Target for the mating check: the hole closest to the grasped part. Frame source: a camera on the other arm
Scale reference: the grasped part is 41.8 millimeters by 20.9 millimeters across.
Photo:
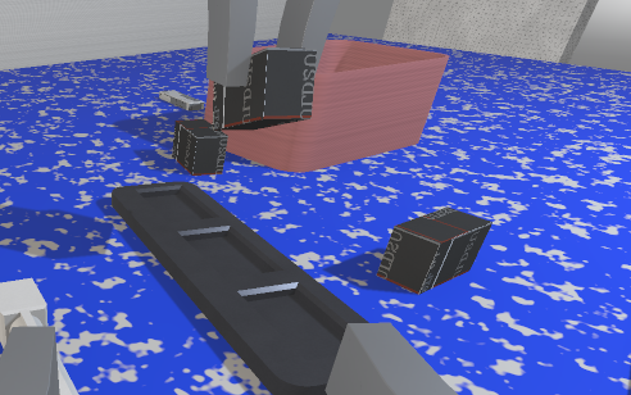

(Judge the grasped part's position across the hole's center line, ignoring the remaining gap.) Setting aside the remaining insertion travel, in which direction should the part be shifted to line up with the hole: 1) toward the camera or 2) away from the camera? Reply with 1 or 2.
1
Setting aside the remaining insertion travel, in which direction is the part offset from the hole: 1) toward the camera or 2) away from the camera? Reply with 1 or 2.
2
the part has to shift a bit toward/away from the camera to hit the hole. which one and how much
toward, 10 mm
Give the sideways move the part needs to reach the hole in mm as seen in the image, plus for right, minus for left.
-4 mm
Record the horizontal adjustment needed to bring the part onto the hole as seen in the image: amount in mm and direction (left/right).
4 mm left
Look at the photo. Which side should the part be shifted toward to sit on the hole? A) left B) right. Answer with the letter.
A
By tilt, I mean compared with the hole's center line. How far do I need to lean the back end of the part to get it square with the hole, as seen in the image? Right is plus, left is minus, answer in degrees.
8°
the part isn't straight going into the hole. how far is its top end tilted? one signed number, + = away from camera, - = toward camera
+18°
